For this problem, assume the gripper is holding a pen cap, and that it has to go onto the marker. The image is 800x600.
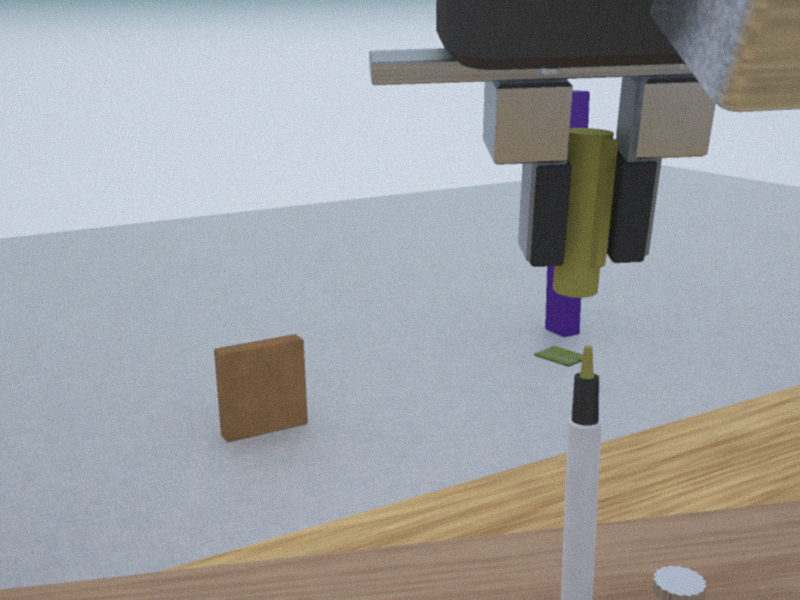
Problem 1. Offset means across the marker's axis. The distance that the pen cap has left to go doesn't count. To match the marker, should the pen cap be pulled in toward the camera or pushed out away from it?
Pushed out

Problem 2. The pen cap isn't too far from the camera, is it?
No, it isn't.

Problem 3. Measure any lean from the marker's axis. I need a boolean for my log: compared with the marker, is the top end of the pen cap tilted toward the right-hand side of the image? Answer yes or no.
yes

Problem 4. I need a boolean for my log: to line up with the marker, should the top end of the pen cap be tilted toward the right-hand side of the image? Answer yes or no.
no

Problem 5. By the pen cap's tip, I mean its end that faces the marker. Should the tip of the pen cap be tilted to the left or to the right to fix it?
The tip should be tilted to the right.

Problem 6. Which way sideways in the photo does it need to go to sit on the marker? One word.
right

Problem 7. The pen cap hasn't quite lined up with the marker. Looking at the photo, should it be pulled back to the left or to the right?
It should be pulled back to the right.

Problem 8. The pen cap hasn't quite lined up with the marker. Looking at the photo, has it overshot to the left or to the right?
It has overshot to the left.

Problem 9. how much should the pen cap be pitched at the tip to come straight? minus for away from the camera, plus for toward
+2°
